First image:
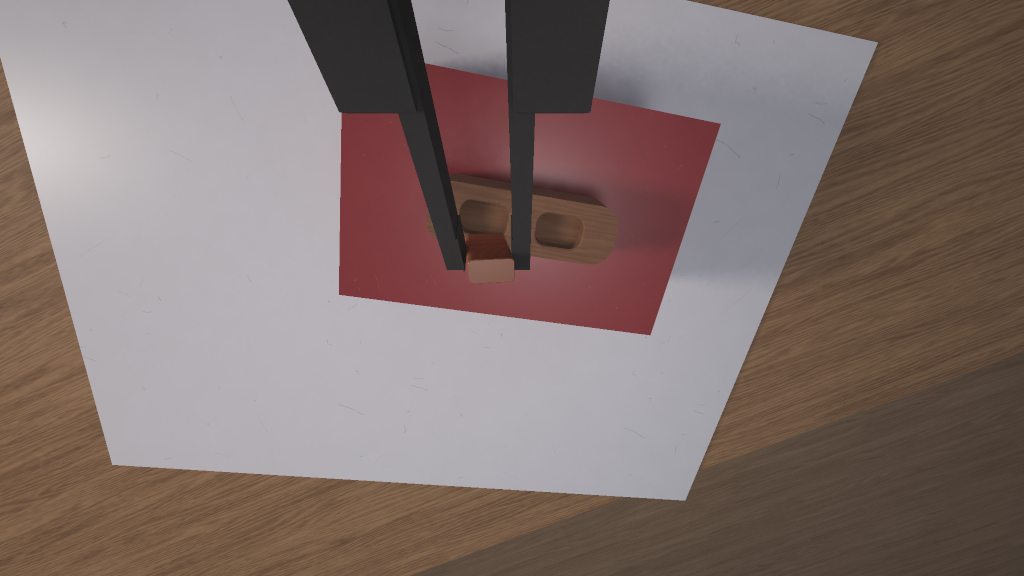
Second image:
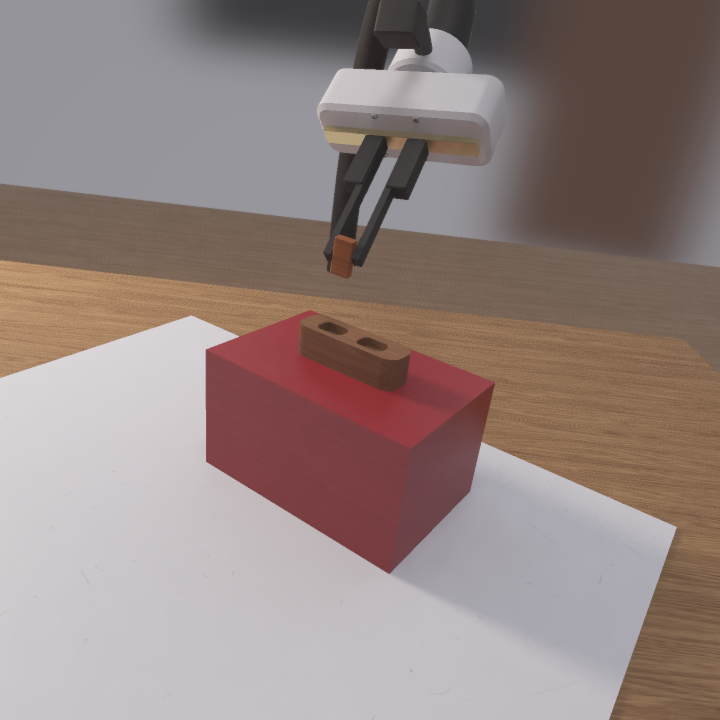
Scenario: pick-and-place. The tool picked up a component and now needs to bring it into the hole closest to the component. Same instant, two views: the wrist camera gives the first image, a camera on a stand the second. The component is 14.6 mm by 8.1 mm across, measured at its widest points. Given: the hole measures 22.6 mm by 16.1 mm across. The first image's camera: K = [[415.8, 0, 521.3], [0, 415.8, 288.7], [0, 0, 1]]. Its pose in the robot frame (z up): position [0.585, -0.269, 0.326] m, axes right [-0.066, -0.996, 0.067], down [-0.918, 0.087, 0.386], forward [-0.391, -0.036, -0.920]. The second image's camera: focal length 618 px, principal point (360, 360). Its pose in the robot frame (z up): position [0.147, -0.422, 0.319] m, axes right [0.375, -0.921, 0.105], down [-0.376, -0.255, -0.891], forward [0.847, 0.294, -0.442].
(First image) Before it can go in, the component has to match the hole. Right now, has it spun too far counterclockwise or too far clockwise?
counterclockwise

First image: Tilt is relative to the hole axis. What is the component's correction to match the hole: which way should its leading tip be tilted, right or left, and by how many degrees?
Right, 4.9 degrees

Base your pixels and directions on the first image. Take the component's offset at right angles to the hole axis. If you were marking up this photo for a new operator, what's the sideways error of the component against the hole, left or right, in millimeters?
Right, 1 mm

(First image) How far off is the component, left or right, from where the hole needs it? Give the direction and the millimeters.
1 mm right

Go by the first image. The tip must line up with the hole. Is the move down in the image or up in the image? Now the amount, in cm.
down, 0.1 cm

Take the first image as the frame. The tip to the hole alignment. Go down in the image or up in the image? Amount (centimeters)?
down, 0.1 cm
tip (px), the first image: (485, 243)
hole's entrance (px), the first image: (484, 219)
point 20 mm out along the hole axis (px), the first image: (483, 230)
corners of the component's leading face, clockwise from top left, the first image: (464, 234), (504, 232), (504, 253), (466, 254)
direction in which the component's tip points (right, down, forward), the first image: [-0.15, -0.42, 0.90]
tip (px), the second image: (340, 274)
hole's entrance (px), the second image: (333, 328)
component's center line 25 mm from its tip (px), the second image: (345, 241)
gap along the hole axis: 4.2 cm
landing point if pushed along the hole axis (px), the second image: (335, 328)
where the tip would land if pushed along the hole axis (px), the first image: (486, 217)
